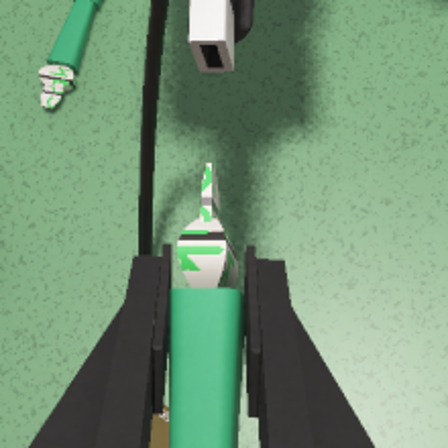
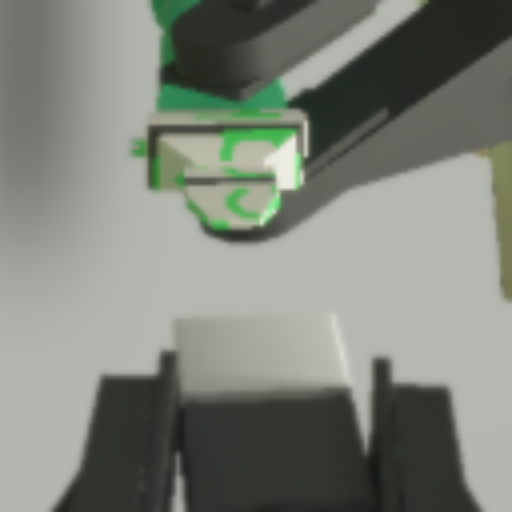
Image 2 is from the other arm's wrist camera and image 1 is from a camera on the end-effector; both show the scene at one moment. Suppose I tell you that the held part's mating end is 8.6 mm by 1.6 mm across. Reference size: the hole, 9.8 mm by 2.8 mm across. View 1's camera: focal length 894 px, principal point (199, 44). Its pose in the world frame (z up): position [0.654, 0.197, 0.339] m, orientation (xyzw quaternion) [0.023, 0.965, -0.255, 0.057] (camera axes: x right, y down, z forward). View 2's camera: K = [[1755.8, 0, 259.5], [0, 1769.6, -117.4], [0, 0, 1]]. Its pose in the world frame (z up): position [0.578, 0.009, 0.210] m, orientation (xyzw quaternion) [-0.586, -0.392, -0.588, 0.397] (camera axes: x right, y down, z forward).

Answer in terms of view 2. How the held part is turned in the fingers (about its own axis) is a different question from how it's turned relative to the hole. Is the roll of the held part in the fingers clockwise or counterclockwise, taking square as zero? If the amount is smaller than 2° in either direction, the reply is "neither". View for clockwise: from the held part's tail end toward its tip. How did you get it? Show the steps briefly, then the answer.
Across its tip, its midline runs from (211, 223) to (260, 222)
Square in the fingers, that would run from (212, 227) to (260, 219)
So it's rolled about 8° counterclockwise
=> Counterclockwise

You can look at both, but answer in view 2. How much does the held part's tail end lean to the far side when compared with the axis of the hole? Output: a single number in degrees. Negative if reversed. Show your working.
Tip at (236, 223)
20 mm back along its center line: (221, 122)
If it were straight, that would be at (220, 122)
The difference has a component of 0.6 px to the far side
At about 8.92 px/mm, that's 0.6 / 8.92 = 0.1 mm
Its tail end leans asin(0.1 / 20) = 0° that way
=> 0

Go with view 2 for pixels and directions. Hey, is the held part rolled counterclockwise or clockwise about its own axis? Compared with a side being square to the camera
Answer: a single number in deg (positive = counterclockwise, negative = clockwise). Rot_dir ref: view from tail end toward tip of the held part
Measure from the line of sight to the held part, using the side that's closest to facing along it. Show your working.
Across its tip, its midline runs from (211, 223) to (260, 222)
Square to the camera, that would run from (212, 227) to (260, 219)
So it's rolled about 9° counterclockwise
=> 9

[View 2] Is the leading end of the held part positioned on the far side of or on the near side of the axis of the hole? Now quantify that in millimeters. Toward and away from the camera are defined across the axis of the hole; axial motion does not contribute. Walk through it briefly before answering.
View 2: tip at (236, 223), hole at (253, 347)
View 1: tip at (211, 167), hole at (212, 56)
Let g be the gap along the axis, d the offset away from view 2's camera, and s the offset to the right in view 2
s ≈ 0.2 mm
In view 2 it looks 10.9 mm out along the axis: 0.56 g - 0.83 d = 10.9
In view 1 it looks 17.2 mm out along the axis: 0.92 g - 0.4 s = 17.2
Solving: g = 18.8 mm, d = -0.5 mm
=> 0.5 mm to the near side

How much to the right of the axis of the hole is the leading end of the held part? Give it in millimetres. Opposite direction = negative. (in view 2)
0.2

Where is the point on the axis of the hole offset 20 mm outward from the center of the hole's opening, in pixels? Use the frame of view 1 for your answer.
(209, 174)

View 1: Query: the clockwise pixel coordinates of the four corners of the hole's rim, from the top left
(199, 45), (216, 44), (223, 68), (207, 68)

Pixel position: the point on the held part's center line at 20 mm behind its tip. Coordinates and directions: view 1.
(208, 298)

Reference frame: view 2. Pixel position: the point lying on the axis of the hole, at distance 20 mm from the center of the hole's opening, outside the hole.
(233, 220)

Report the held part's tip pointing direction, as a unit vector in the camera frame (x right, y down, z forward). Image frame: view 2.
[0.09, 0.32, -0.94]

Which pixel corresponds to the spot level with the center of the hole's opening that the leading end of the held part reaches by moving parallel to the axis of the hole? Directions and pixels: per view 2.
(255, 343)

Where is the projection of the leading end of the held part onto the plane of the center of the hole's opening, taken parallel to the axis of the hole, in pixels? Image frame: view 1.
(213, 56)
